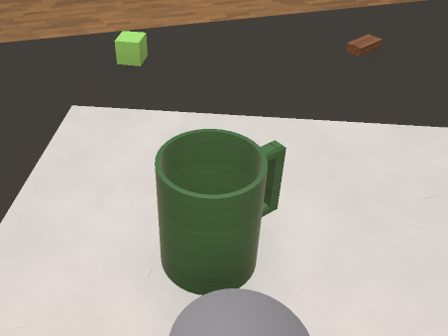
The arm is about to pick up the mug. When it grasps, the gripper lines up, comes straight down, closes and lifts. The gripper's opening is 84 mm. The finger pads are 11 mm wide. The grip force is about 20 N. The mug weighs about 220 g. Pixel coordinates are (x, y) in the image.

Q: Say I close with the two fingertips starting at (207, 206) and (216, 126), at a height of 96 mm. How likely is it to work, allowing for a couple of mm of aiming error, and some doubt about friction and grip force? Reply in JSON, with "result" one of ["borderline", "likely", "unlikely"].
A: {"result": "borderline"}
